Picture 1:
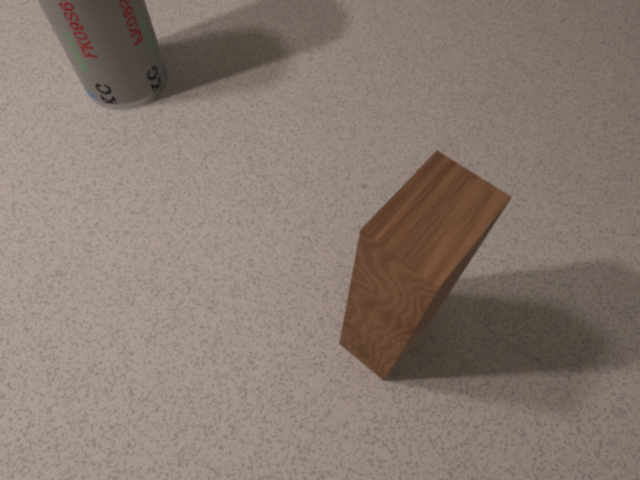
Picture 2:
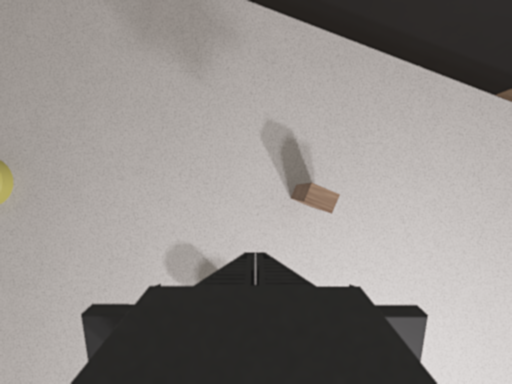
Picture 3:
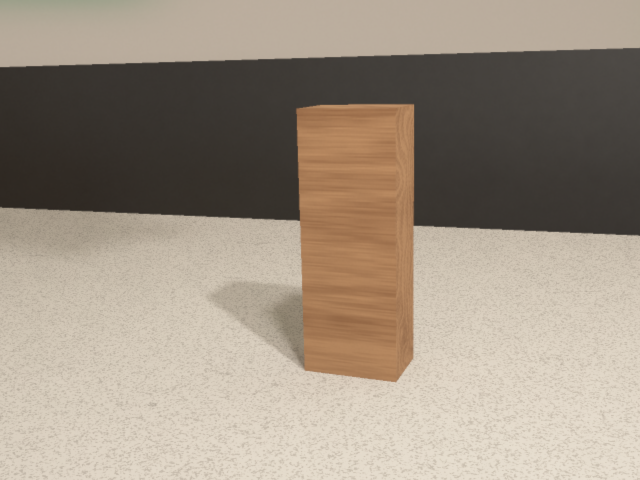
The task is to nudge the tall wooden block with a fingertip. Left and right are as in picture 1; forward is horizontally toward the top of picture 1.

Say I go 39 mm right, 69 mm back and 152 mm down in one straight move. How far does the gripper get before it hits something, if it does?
All the way
